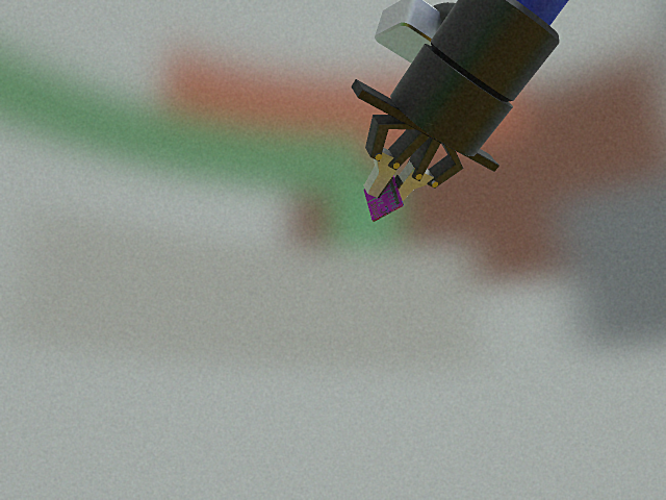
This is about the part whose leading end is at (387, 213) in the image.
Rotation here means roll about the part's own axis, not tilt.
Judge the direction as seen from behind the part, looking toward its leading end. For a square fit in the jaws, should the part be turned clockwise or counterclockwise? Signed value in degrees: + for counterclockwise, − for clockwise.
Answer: -23
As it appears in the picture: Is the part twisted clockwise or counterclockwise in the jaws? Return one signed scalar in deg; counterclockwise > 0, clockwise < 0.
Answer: -23
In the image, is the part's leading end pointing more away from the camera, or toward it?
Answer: Toward
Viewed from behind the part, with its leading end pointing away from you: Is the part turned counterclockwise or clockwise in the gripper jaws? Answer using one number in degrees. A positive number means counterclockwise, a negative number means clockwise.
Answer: 23
